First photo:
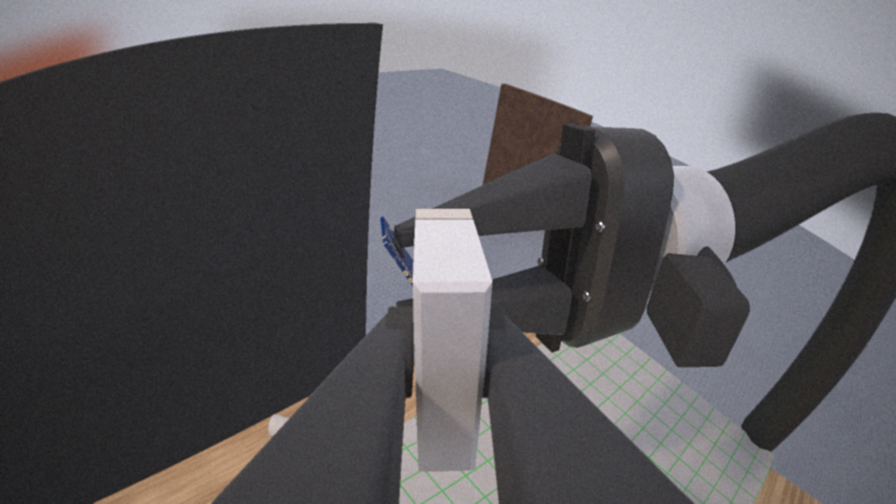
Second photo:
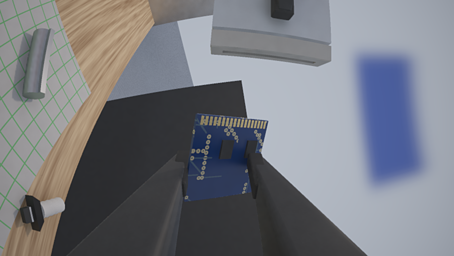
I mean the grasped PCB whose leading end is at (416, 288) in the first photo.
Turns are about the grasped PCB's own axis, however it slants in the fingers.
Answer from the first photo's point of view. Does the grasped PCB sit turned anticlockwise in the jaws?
Yes
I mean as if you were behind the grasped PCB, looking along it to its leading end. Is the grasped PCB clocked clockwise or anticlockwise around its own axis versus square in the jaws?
Clockwise
